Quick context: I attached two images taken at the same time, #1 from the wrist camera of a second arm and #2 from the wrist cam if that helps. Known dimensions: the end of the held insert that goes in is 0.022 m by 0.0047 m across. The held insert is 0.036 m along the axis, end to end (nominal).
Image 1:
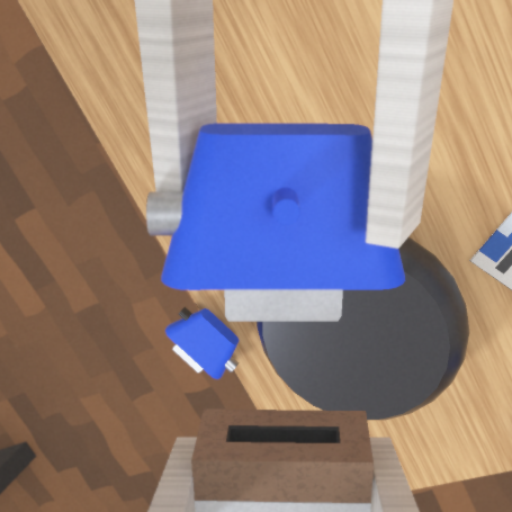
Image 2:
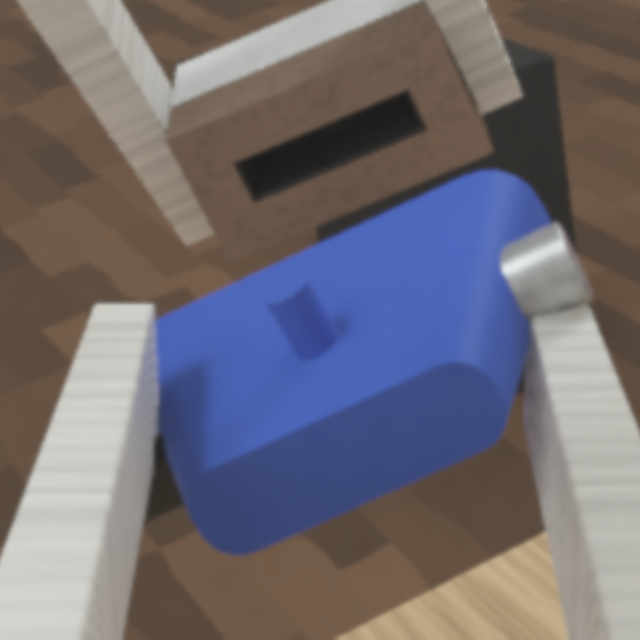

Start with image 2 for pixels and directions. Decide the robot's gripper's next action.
Swing the held insert's rear end 2 deg farther from the camera, pivoting on its tip. Turn it 3 deg clockwise, as seen from its rear end. Move the held insert 0.001 m closer to the camera. Then slide it straight in.

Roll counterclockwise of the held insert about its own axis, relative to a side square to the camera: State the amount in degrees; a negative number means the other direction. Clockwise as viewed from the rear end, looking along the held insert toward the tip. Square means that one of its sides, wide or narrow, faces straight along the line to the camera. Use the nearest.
+26

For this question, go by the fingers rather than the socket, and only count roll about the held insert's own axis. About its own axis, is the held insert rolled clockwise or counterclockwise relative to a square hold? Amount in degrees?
26 deg counterclockwise

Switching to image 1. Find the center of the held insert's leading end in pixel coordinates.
[283, 315]

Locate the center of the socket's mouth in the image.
[283, 434]

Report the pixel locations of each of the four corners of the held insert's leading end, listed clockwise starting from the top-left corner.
[229, 310], [335, 310], [338, 321], [228, 321]

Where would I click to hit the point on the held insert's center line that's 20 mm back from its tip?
[284, 217]

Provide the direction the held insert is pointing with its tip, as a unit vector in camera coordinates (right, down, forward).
[-0.01, 0.89, 0.45]

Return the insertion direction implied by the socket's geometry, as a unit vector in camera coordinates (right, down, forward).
[0.00, 0.91, 0.41]

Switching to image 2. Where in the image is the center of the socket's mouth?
[330, 146]

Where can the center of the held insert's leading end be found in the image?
[342, 263]

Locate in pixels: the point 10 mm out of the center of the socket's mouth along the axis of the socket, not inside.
[333, 183]

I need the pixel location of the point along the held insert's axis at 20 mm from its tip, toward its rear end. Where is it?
[343, 362]

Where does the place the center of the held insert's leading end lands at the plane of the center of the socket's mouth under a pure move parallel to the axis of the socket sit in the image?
[334, 154]

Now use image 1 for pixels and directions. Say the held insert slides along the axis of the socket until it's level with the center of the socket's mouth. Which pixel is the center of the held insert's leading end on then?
[283, 431]
